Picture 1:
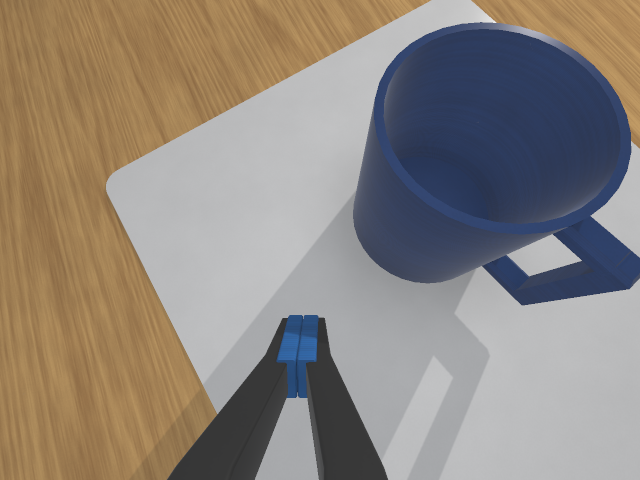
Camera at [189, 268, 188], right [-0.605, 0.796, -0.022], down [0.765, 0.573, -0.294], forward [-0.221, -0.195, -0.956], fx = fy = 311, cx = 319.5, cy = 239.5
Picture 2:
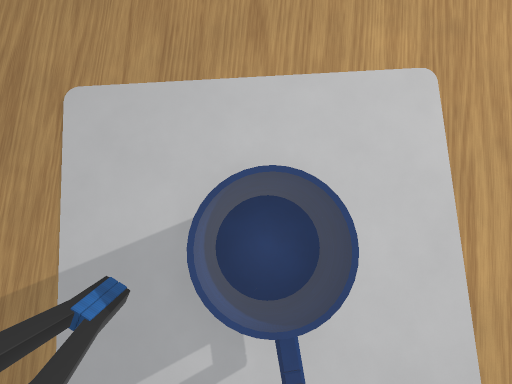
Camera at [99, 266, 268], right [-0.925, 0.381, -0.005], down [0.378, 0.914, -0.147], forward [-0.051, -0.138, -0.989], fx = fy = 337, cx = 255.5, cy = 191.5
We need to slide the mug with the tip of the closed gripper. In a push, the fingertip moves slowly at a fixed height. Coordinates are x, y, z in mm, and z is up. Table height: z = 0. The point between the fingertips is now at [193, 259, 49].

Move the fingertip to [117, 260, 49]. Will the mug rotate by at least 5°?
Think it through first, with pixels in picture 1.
The push goes from [303, 330] to [403, 199].
In picture 1, it goes mostly up.
The center of mass is at [451, 194]. Projected to the push's height, it's at [459, 186].
The push's line passes left of the center of mass.
Pushing up, left of the center of mass, turns it clockwise.
Answer: Yes.

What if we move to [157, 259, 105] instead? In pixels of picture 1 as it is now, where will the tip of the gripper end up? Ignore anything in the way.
[369, 219]

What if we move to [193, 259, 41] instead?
[305, 330]
